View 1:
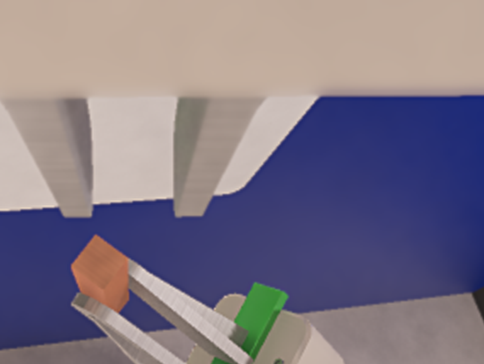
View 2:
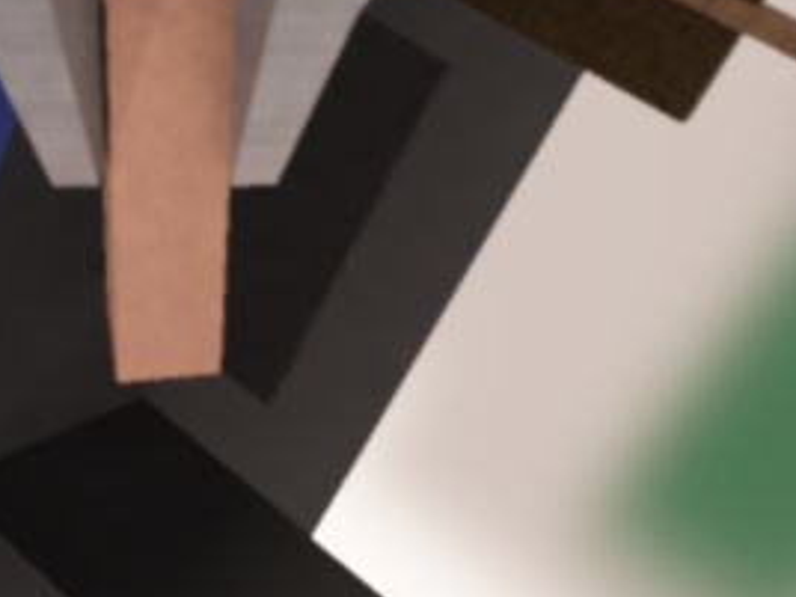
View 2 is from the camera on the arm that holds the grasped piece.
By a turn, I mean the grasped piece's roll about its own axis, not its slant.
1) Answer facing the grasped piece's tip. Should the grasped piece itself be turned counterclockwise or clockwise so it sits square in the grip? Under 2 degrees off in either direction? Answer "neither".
Counterclockwise

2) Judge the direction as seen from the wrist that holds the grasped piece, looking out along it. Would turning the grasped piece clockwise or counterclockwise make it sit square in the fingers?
Clockwise

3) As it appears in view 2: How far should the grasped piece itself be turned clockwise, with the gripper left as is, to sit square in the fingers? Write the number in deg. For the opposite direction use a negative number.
7

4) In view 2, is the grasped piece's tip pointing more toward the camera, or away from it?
Away

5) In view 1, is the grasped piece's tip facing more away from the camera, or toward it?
Toward
